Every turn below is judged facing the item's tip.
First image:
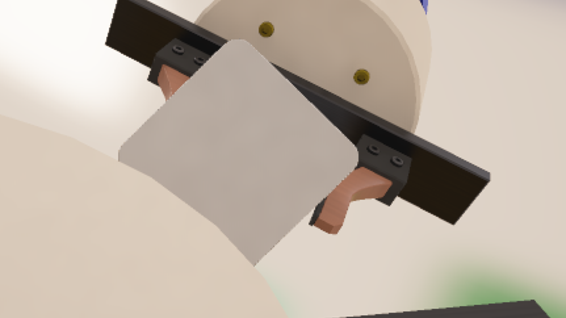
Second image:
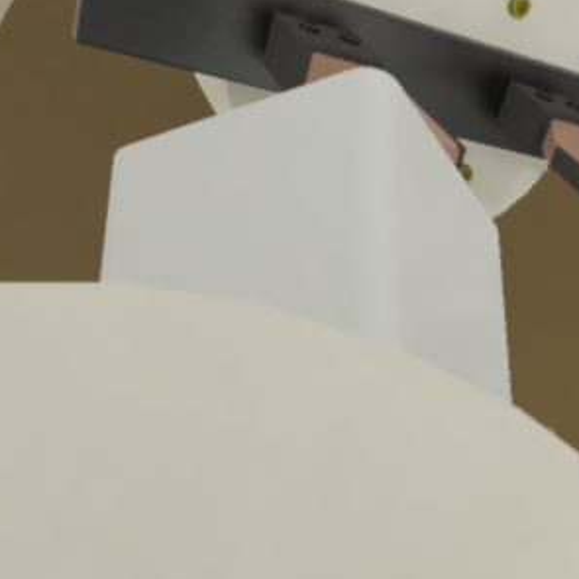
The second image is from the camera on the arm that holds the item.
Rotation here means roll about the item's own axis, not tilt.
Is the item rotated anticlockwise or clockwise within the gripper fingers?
Clockwise

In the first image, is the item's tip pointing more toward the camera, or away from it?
Toward
